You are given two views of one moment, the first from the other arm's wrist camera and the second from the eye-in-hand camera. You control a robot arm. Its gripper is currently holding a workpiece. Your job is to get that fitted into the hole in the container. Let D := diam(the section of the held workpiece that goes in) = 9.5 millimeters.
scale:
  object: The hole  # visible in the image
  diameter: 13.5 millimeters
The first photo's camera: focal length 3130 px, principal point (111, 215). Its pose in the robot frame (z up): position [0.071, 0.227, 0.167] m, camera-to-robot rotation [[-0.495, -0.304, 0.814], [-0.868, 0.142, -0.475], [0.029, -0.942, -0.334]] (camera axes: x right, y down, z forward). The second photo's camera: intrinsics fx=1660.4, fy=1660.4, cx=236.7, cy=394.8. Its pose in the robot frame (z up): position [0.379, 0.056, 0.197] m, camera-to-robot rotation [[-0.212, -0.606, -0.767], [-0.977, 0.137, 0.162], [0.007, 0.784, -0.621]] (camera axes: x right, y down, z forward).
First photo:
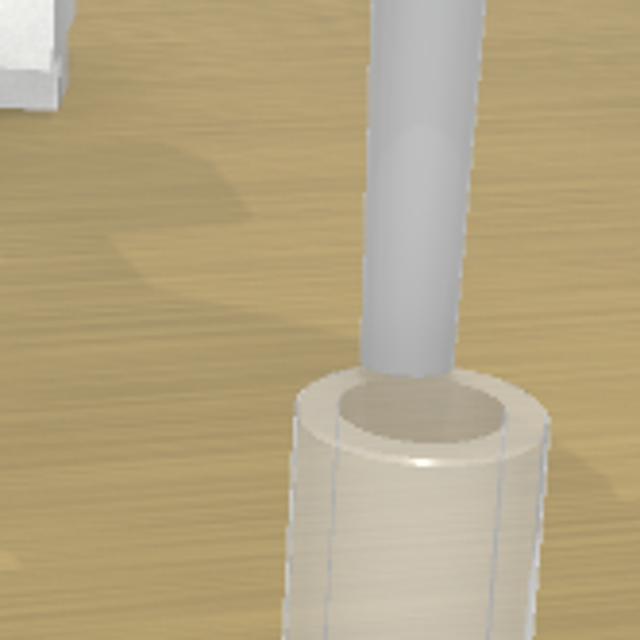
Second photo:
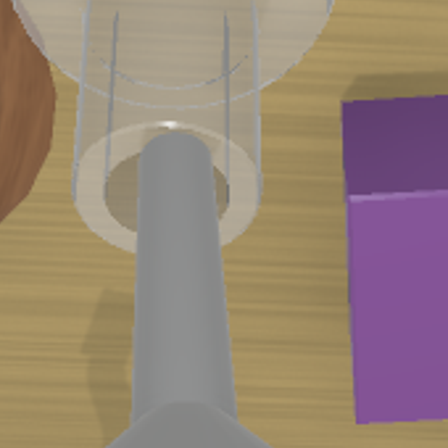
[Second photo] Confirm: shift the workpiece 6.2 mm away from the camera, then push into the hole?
Not yet. Swing the workpiece's tail end 6 deg away from the camera, pivoting on its tip. Then make that move, and slide it straight in.
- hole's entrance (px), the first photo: (422, 409)
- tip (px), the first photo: (406, 363)
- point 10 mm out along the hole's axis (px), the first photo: (430, 292)
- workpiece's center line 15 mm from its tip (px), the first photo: (417, 184)
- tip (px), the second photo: (175, 162)
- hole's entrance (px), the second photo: (166, 195)
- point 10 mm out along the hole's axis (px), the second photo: (164, 264)
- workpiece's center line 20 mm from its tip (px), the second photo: (180, 291)
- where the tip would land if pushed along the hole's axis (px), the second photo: (175, 152)
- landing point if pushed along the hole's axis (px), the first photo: (405, 379)
